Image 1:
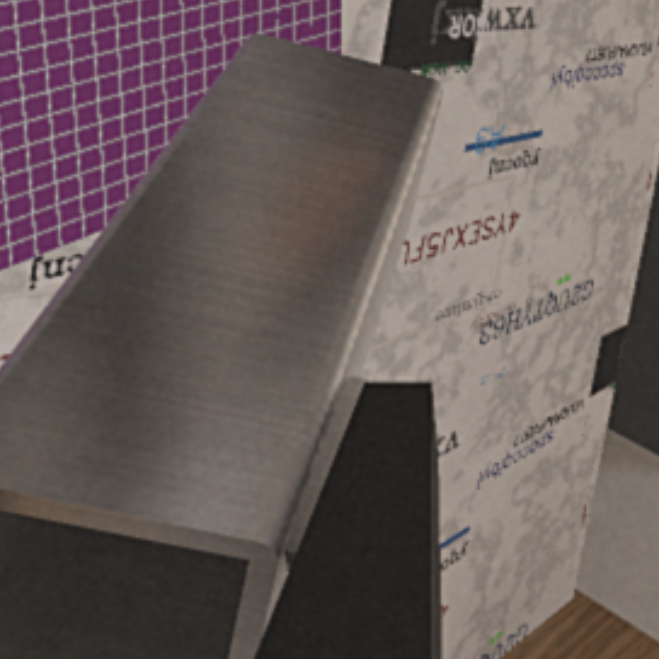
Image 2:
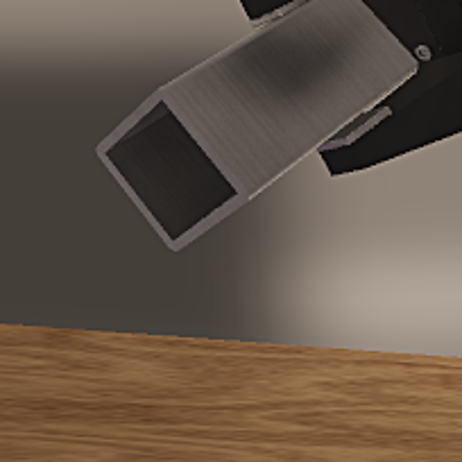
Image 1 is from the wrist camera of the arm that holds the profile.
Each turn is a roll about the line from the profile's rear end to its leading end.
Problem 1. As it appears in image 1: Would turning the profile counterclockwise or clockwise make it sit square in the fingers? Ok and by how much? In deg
Counterclockwise, 16 degrees

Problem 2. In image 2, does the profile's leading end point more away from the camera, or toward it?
Toward

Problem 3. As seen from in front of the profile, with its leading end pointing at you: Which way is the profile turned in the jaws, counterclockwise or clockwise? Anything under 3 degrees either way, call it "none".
Counterclockwise
